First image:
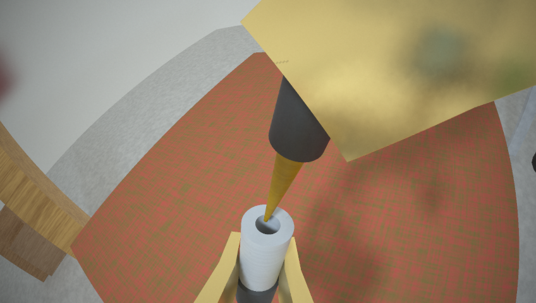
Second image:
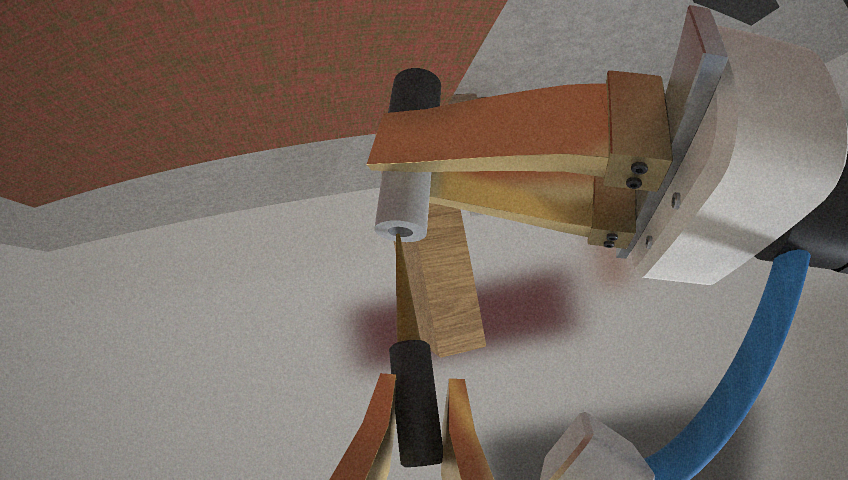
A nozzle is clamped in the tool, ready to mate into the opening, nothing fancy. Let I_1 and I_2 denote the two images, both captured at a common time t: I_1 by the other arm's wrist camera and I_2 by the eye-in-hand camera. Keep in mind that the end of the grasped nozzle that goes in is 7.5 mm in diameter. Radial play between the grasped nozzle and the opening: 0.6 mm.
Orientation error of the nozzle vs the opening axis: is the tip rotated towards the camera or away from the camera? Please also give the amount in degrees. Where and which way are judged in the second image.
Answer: Away, 9°
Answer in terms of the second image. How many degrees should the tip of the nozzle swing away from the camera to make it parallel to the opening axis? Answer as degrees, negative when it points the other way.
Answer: -9
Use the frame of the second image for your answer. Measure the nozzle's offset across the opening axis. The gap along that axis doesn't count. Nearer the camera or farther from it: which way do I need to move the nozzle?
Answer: Nearer the camera.
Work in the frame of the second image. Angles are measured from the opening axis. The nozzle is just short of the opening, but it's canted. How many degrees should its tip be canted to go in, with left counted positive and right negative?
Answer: -10°
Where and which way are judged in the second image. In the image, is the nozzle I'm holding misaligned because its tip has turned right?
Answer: No
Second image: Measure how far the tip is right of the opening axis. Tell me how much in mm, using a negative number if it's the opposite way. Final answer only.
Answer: -0.8
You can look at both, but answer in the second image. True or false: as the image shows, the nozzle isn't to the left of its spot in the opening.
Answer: False
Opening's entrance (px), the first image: (267, 224)
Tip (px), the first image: (265, 220)
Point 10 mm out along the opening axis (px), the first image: (271, 205)
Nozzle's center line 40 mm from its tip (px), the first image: (296, 140)
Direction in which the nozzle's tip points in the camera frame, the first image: [-0.17, 0.65, 0.74]
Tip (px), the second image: (397, 234)
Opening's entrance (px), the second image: (400, 232)
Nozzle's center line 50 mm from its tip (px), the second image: (412, 378)
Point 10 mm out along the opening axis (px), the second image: (397, 259)
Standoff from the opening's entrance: 0.6 mm
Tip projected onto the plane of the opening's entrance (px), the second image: (398, 233)
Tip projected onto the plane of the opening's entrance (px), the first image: (265, 221)
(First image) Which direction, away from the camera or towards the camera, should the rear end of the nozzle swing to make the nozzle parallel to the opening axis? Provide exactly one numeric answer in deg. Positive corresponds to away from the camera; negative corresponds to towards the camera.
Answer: 12
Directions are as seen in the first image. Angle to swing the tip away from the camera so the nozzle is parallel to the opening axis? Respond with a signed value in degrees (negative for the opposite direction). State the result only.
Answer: -12
